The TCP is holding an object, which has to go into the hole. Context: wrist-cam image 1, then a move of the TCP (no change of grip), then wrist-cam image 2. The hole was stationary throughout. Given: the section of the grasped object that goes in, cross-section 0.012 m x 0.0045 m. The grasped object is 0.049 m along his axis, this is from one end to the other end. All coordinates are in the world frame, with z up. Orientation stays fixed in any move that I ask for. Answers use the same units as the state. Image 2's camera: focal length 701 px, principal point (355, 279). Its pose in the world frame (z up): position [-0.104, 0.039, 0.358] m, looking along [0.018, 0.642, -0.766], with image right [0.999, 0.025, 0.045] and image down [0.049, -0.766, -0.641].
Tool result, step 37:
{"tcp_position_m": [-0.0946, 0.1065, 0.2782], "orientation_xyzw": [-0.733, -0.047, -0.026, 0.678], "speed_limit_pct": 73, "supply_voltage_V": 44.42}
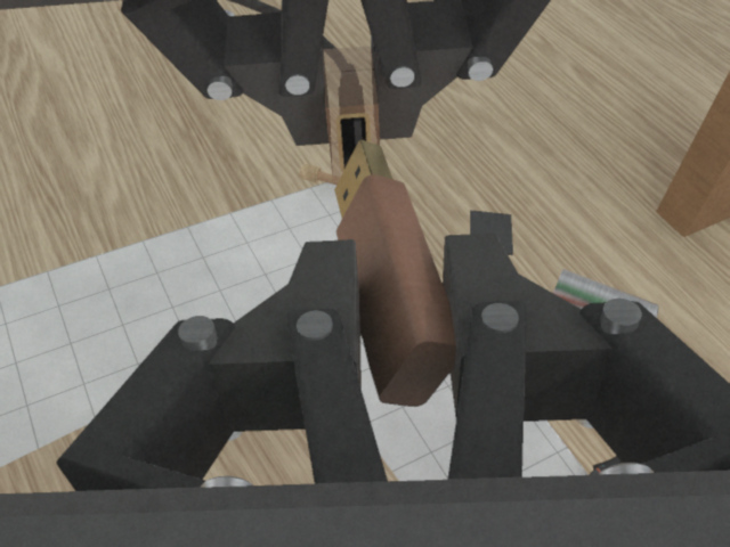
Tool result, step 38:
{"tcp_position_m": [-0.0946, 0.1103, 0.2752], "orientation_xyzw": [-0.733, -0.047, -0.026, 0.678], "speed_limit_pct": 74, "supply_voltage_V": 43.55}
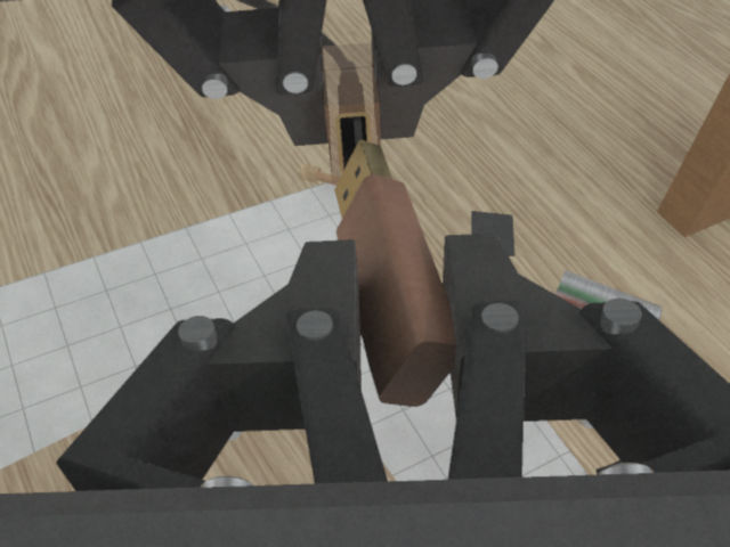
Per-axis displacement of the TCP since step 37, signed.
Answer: [0.0000, 0.0038, -0.0030]
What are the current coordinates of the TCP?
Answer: [-0.0946, 0.1103, 0.2752]
